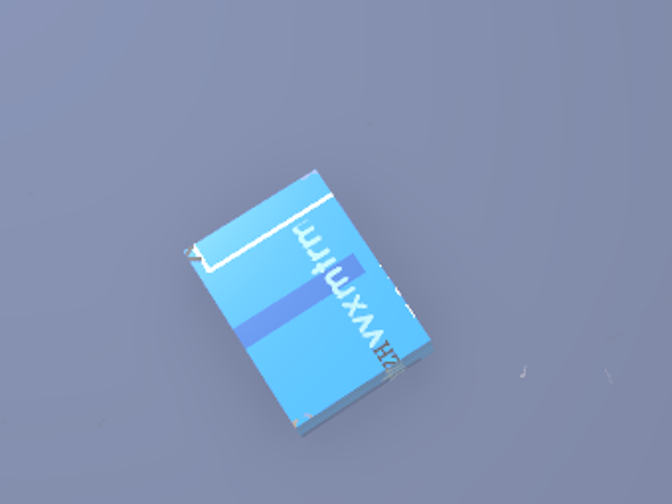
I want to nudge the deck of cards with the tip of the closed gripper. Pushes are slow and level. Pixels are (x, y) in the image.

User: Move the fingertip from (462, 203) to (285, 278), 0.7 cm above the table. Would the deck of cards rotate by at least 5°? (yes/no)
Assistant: yes

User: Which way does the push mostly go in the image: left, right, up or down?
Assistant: left
